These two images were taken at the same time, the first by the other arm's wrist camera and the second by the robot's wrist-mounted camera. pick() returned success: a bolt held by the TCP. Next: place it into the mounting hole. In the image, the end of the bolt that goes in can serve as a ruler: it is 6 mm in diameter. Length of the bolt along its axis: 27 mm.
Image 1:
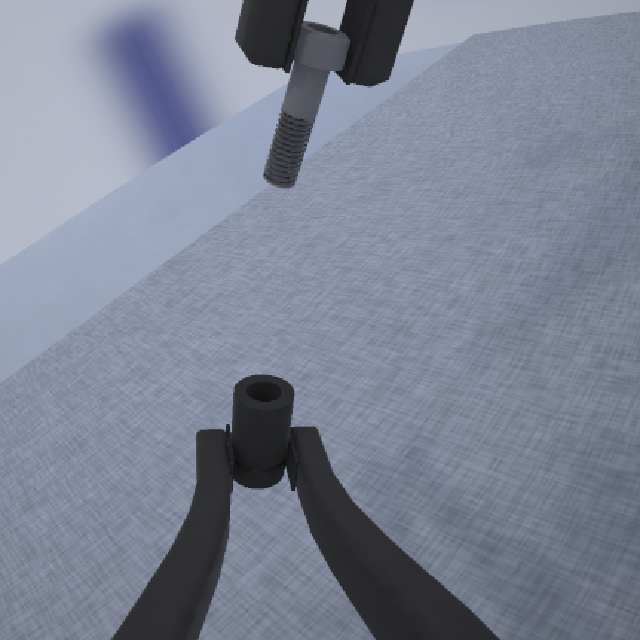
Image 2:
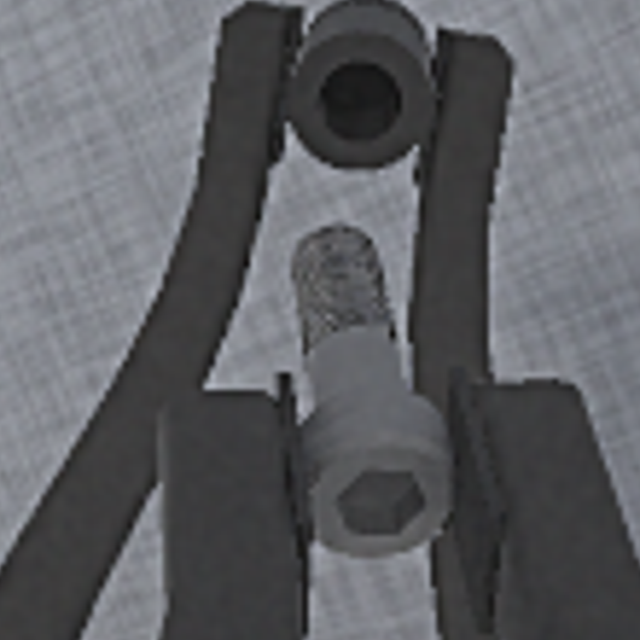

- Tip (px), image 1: (278, 179)
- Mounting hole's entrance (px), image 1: (264, 391)
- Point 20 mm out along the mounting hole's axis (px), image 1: (270, 305)
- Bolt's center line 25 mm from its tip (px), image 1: (319, 40)
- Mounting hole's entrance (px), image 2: (359, 102)
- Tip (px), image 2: (334, 259)
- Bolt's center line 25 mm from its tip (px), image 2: (377, 483)
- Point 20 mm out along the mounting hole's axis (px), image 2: (353, 151)
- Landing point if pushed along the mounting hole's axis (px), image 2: (353, 124)
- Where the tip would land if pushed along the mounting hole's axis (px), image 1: (264, 397)
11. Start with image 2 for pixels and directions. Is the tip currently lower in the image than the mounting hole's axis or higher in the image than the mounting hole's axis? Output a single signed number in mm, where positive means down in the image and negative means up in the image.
2.0
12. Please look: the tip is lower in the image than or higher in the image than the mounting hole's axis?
Lower
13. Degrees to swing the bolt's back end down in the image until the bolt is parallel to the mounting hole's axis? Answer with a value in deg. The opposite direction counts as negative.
-16
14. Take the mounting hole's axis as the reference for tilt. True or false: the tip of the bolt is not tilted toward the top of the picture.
False
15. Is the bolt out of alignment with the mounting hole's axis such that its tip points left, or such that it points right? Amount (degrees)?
Left, 8°
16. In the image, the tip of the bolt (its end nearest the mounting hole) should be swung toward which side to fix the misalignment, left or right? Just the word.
right
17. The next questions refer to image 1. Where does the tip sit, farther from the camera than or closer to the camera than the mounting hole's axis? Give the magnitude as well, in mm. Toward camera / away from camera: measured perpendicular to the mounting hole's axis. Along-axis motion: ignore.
Closer, 2.0 mm
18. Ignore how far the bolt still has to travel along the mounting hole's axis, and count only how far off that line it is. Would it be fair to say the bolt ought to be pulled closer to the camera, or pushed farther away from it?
pushed
